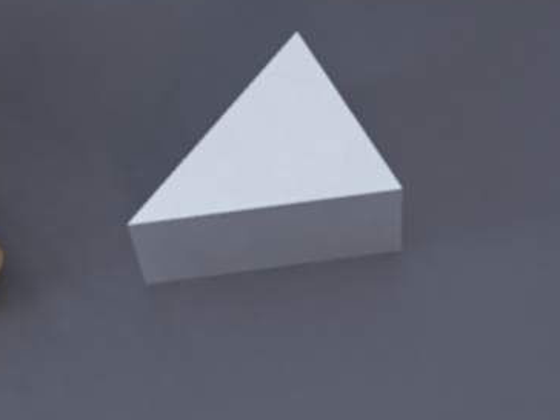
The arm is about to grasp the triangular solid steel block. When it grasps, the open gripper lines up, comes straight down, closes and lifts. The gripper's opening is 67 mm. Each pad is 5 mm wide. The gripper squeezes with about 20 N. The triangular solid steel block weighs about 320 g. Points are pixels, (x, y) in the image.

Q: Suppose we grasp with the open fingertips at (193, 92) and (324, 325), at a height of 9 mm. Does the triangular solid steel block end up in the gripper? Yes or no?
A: Yes
